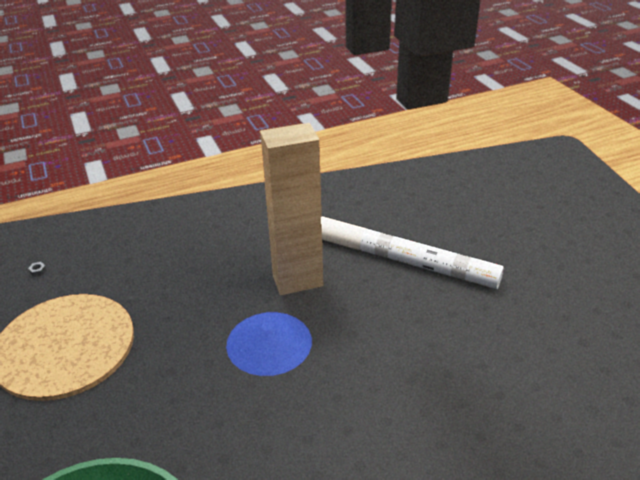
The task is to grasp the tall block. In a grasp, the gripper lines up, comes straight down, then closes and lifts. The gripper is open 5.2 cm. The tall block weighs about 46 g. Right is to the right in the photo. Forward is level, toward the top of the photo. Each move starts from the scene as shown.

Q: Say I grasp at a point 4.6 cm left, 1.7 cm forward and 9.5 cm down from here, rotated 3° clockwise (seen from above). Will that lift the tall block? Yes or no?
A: No

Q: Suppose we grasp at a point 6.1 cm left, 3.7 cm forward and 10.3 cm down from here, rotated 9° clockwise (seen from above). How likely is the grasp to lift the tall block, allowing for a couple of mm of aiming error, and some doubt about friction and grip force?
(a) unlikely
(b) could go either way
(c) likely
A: c

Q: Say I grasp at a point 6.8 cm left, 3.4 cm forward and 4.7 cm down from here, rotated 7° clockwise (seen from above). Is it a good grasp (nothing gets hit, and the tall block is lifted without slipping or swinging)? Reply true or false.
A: false

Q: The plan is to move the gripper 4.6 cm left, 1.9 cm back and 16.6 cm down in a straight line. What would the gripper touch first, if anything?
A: The tall block

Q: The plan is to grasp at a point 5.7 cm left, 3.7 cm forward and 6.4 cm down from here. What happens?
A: It's held firmly, and lifts cleanly.

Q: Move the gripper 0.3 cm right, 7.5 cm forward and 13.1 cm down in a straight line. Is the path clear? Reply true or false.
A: true

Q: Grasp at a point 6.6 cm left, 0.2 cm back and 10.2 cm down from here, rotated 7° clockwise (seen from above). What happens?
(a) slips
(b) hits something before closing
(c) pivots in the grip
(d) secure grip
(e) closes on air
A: b

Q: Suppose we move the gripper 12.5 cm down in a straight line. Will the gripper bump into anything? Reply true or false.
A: false

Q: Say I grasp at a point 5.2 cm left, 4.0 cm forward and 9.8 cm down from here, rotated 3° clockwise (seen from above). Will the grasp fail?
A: No.

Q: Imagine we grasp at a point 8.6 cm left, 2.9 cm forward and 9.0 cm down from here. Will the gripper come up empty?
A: Yes

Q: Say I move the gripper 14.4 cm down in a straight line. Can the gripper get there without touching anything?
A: Yes.
